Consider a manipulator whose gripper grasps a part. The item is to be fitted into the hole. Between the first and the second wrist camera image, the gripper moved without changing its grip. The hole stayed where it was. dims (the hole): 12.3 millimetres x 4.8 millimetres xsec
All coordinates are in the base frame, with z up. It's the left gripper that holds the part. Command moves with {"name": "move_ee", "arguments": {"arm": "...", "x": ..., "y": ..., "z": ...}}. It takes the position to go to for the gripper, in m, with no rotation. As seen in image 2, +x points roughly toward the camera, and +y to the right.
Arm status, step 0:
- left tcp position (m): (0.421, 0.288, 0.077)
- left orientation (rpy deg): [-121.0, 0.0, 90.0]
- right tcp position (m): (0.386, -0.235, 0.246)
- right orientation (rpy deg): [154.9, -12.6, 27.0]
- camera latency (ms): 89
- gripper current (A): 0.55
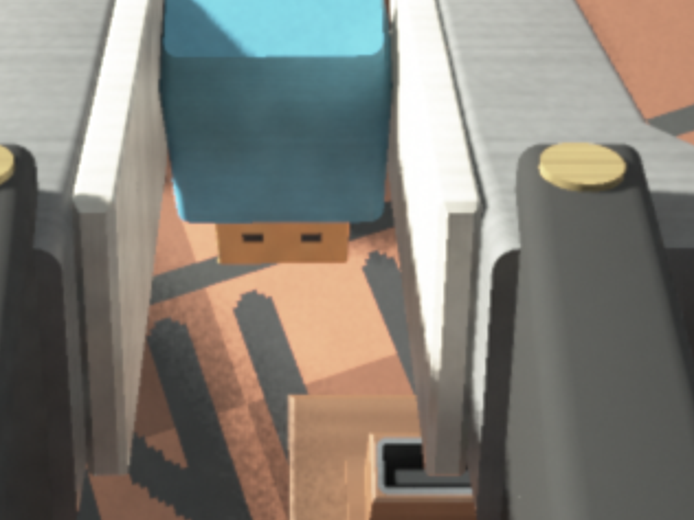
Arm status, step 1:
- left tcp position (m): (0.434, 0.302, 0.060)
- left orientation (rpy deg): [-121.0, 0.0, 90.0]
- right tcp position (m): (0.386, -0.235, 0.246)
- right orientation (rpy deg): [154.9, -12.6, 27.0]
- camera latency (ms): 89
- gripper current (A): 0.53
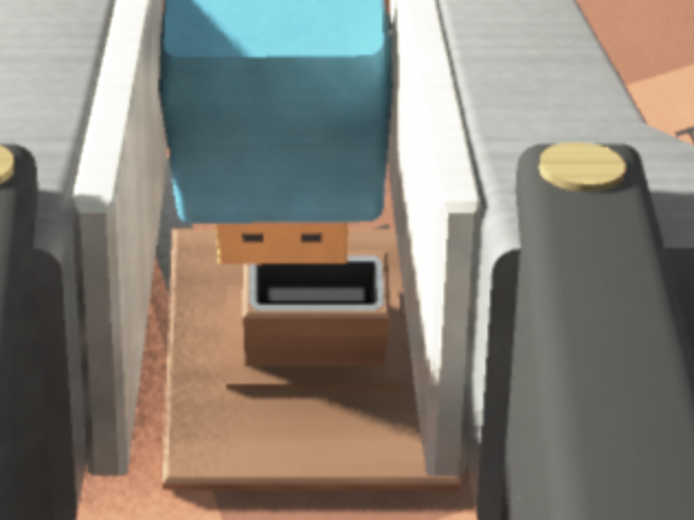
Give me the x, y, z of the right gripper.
(0.386, -0.235, 0.246)
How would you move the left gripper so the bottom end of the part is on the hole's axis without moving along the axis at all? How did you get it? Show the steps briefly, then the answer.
Now at (0.434, 0.302, 0.060)
Move by (-0.002, 0.003, 0.000)
x: 0.434 - 0.002 = 0.432
y: 0.302 + 0.003 = 0.305
z: 0.060 + 0.000 = 0.060
Answer: {"name": "move_ee", "arguments": {"arm": "left", "x": 0.432, "y": 0.305, "z": 0.060}}
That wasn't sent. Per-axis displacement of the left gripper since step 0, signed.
(0.013, 0.014, -0.017)
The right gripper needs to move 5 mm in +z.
{"name": "move_ee", "arguments": {"arm": "right", "x": 0.386, "y": -0.235, "z": 0.251}}
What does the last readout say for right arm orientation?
[154.9, -12.6, 27.0]
